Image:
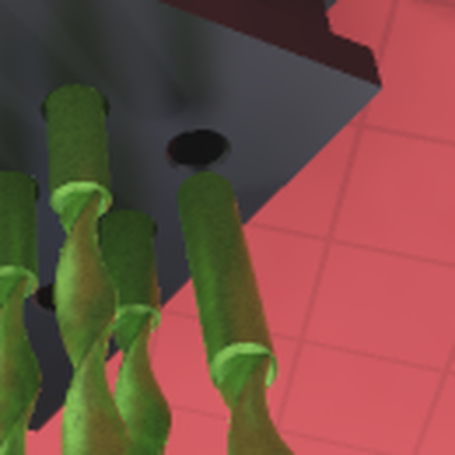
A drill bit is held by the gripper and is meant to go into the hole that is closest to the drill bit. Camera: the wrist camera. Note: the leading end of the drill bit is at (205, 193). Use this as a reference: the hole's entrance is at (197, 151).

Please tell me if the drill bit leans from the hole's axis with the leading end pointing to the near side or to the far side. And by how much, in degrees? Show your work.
If it were straight, the drill bit would be seen about 51° from end-on
It's seen about 33° from end-on
Its tail end leans 51 - 33 = 18° to the near side, so its leading end points to the far side
Answer: 18° to the far side

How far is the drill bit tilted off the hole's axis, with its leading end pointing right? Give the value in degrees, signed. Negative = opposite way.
-2

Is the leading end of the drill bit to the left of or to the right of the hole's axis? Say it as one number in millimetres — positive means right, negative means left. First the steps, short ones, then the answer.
Leading end at (205, 193), hole at (197, 151)
Gap along the axis ≈ 6.5 mm
Pushed straight in, it lands at (198, 149)
Its miss has a component of 1.4 px right
Scale that way ≈ 8.81 px/mm
Offset = 1.4 / 8.81 = 0.2 mm
Answer: 0.2

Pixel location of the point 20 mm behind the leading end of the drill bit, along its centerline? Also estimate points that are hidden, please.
(229, 302)

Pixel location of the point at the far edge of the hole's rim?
(200, 169)

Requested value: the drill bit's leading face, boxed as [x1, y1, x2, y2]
[182, 173, 227, 212]

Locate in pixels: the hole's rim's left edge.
(168, 155)

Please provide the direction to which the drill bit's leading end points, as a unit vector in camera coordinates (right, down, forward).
[0.00, -0.44, 0.90]

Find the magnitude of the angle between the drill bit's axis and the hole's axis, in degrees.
18
